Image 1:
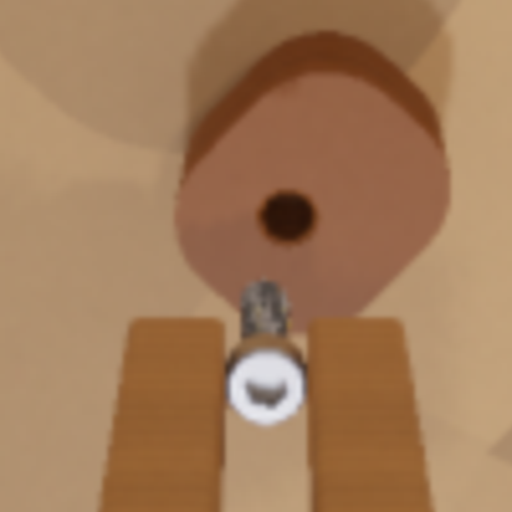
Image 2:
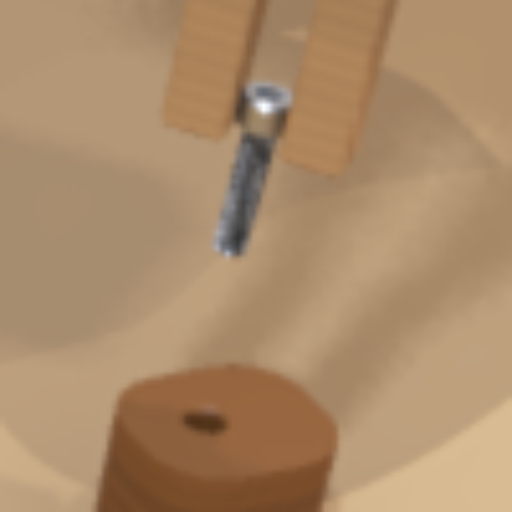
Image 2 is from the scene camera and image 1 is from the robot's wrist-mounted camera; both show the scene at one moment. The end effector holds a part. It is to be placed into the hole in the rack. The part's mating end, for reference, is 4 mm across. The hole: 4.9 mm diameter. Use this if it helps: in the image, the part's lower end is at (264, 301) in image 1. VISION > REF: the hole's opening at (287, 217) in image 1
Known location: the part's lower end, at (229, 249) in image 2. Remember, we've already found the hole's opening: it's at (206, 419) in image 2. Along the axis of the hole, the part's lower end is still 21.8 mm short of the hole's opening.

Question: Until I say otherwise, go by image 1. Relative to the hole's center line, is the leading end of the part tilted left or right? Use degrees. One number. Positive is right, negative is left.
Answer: -2
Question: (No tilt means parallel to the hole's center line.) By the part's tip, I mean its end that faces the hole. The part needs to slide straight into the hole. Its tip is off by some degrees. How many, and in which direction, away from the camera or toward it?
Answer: 2 degrees, away from the camera.
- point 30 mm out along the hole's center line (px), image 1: (283, 346)
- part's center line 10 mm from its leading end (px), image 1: (265, 344)
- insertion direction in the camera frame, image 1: [0.02, -0.41, 0.91]
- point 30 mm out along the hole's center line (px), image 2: (256, 190)
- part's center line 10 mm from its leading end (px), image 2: (250, 169)
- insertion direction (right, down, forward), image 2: [-0.11, 0.72, 0.68]
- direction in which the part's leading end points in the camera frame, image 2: [-0.15, 0.74, 0.66]
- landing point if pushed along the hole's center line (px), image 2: (193, 413)
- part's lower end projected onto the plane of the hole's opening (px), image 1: (269, 212)
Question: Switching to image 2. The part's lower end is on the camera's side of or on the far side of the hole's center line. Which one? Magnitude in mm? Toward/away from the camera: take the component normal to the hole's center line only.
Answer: 0.8 mm to the far side
